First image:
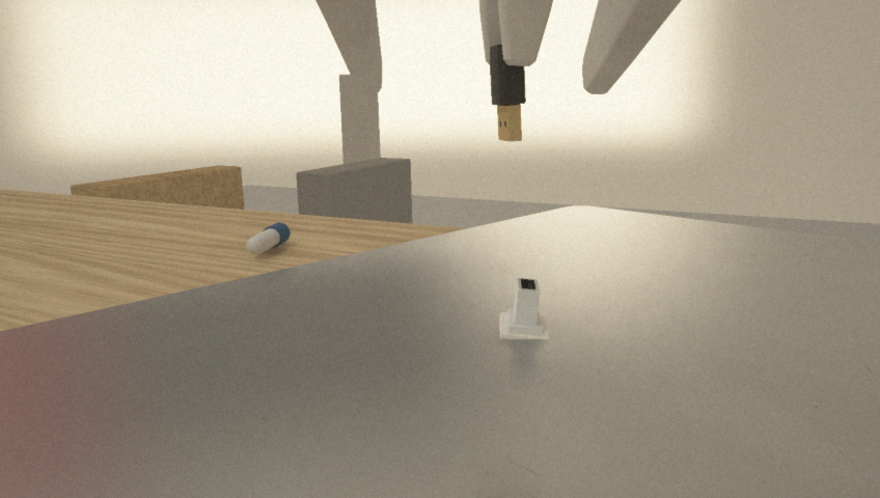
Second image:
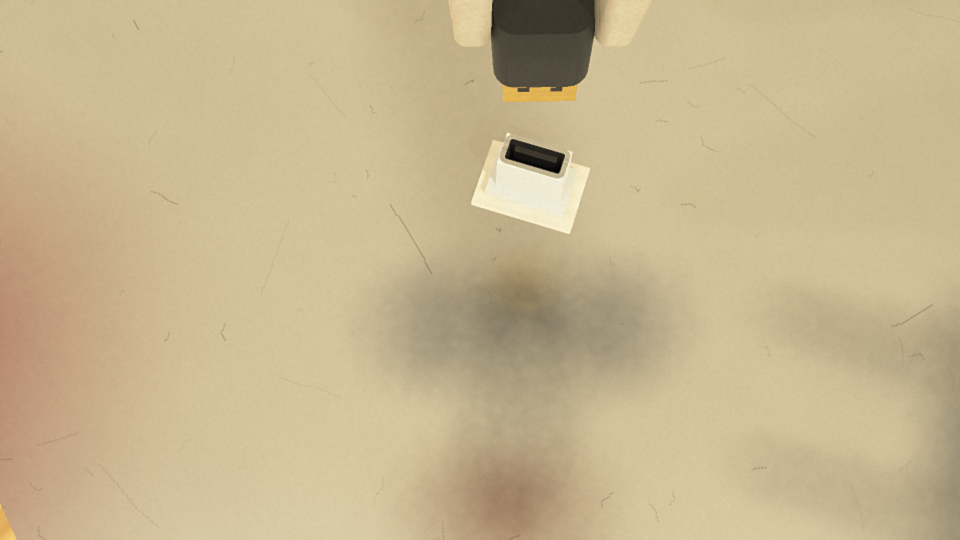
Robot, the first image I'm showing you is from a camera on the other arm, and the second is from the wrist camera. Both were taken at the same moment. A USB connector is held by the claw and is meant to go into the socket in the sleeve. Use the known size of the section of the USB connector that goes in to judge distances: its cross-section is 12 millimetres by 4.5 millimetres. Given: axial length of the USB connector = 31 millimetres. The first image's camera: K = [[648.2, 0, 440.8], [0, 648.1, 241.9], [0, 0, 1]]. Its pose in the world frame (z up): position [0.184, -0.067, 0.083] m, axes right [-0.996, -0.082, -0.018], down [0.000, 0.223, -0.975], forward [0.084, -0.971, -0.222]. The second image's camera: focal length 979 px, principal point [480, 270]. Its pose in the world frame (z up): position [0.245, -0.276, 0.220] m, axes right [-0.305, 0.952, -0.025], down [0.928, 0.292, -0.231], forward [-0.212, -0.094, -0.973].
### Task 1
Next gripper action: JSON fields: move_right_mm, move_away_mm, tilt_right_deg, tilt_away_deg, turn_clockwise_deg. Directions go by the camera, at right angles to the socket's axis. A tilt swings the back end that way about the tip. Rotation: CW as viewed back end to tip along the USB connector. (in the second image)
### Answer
{"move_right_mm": 0.8, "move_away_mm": 11.4, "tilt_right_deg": 1, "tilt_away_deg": 8, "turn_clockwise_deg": 18}
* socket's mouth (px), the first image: [528, 284]
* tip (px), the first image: [510, 140]
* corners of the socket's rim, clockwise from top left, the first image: [520, 278], [534, 280], [536, 290], [521, 288]
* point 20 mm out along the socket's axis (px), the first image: [534, 229]
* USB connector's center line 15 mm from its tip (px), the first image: [508, 95]
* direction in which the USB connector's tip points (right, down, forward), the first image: [0.07, 0.97, 0.22]
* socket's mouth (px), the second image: [534, 156]
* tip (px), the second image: [539, 89]
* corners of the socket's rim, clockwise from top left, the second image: [511, 138], [565, 154], [559, 174], [504, 158]
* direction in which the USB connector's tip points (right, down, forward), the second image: [0.04, 0.18, 0.98]
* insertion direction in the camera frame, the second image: [0.00, 0.31, 0.95]
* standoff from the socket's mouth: 50 mm
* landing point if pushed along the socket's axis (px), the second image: [525, 203]
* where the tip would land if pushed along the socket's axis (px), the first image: [496, 282]

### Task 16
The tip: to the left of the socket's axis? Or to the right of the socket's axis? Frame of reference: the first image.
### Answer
left

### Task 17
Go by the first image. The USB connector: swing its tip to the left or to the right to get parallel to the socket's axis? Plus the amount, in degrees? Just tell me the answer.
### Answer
8 degrees left

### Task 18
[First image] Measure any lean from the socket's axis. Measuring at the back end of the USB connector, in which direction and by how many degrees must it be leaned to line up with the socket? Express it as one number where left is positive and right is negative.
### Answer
-8°
